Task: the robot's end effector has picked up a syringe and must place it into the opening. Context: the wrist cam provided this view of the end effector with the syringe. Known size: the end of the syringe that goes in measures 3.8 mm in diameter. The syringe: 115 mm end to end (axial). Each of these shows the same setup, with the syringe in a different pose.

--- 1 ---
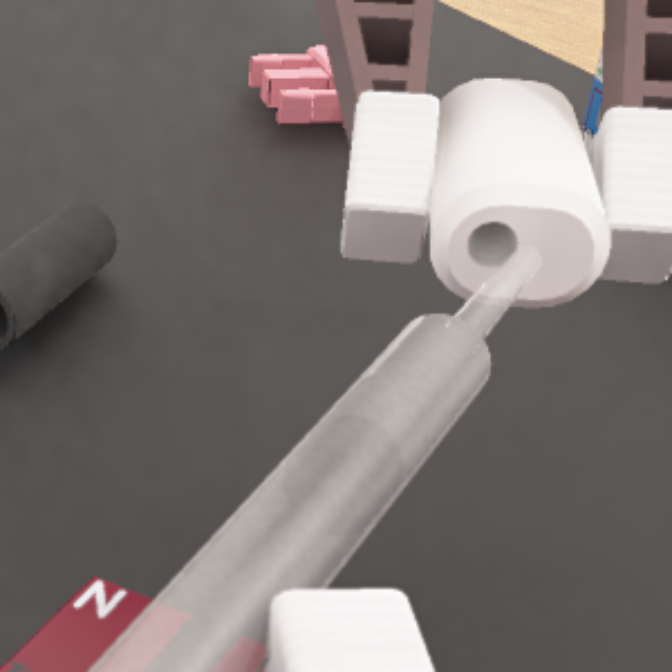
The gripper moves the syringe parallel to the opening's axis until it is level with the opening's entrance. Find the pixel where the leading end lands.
[525, 247]

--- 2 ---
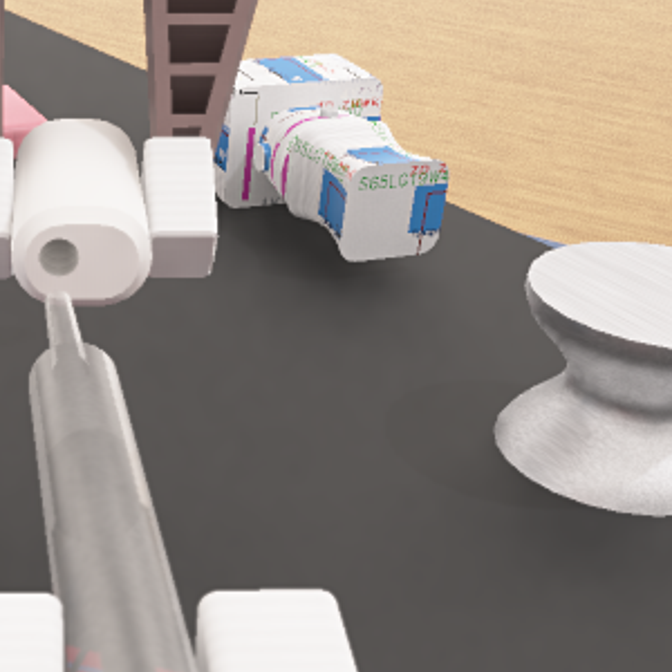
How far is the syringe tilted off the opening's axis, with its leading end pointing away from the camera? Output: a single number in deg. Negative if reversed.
5.0
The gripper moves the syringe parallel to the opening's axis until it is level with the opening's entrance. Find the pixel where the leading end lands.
[56, 228]
